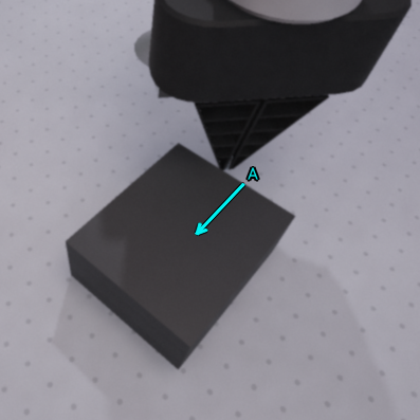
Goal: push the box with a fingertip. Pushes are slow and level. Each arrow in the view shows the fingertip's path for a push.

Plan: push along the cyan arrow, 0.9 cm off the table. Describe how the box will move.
It slides along with almost no turn.
